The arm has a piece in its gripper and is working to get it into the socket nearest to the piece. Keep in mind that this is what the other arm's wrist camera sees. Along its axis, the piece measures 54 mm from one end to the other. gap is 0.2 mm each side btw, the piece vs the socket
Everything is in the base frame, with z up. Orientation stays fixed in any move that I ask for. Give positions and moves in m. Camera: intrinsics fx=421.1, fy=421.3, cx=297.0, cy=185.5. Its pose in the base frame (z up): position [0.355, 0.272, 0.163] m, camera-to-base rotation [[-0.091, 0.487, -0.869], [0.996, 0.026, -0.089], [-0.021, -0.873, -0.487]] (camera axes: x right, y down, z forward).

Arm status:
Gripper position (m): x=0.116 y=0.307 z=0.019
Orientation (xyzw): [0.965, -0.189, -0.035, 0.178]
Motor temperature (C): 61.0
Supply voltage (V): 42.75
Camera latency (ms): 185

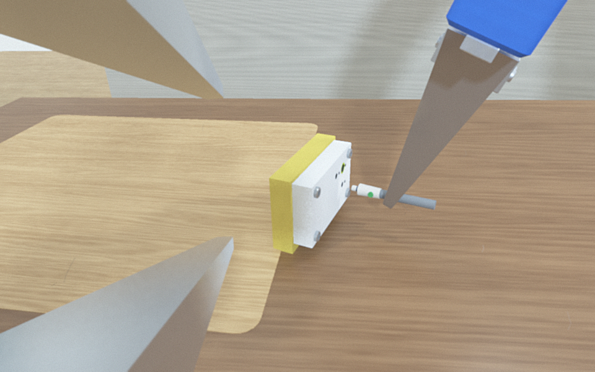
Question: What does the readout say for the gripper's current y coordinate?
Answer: 0.307 m
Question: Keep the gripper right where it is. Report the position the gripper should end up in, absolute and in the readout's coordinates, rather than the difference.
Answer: x=0.116 y=0.307 z=0.019
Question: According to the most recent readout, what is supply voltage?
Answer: 42.75 V
